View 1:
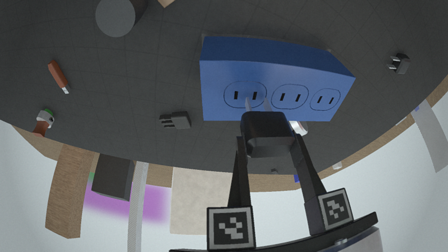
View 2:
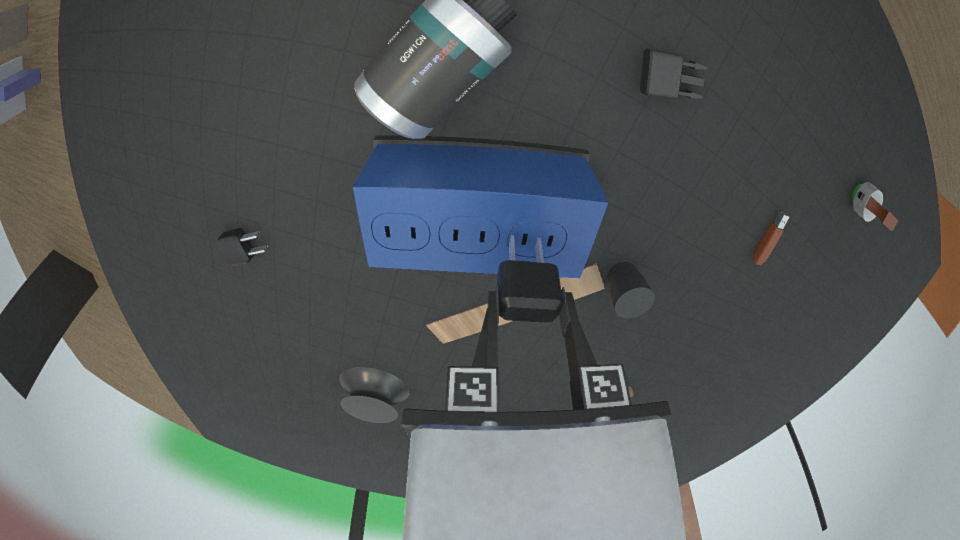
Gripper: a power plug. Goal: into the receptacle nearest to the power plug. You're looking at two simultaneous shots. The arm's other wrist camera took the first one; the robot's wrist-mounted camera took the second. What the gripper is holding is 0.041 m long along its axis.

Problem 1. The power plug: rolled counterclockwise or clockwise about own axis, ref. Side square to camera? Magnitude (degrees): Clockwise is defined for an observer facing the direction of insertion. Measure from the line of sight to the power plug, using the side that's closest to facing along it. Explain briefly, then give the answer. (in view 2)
Across its tip, its midline runs from (509, 239) to (539, 242)
Square to the camera, that would run from (509, 242) to (539, 239)
So it's rolled about 13° clockwise
=> Clockwise, 13°
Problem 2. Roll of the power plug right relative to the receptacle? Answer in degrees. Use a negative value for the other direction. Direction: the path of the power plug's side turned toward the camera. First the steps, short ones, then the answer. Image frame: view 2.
Across its tip, its midline runs from (509, 239) to (539, 242)
Matched to the receptacle, that would run from (509, 239) to (539, 241)
So it's rolled about 1° right
=> 1
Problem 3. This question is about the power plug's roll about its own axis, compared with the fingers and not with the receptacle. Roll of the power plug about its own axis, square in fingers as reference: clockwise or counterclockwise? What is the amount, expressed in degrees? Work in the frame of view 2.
Clockwise, 4°
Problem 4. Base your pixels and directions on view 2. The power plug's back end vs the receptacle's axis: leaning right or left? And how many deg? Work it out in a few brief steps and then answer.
Tip at (524, 240)
30 mm back along its center line: (528, 292)
If it were straight, that would be at (530, 288)
The difference has a component of 2.7 px left
At about 2.42 px/mm, that's 2.7 / 2.42 = 1.1 mm
Its back end leans asin(1.1 / 30) = 2° that way, so its tip points right
=> Left, 2°
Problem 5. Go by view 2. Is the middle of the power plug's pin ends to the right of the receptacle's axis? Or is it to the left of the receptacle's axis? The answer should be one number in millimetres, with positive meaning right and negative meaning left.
-6.1
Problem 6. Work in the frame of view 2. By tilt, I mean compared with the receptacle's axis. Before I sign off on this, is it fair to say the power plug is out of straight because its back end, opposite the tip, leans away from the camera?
Yes
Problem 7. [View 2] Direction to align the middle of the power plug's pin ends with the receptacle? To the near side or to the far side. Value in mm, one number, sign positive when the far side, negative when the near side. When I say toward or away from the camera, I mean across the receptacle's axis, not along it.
3.6
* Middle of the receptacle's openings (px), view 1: (245, 95)
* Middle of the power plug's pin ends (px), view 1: (255, 100)
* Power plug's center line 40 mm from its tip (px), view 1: (271, 149)
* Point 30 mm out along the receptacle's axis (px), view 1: (252, 131)
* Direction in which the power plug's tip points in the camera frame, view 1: [-0.05, -0.71, 0.70]
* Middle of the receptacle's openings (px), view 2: (537, 240)
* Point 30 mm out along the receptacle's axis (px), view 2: (545, 286)
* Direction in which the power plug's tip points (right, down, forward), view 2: [0.03, -0.77, 0.64]
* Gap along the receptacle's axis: 3.1 mm
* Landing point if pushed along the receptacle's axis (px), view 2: (524, 236)
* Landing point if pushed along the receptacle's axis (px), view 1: (255, 97)
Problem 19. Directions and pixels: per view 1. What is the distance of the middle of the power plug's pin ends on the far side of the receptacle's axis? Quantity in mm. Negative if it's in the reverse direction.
3.9
